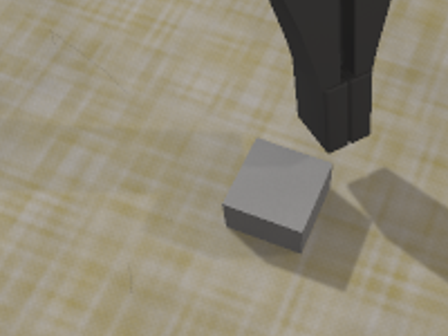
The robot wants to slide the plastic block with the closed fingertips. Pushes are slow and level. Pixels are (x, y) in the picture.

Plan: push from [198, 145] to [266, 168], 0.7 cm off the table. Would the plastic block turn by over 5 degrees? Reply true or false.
true
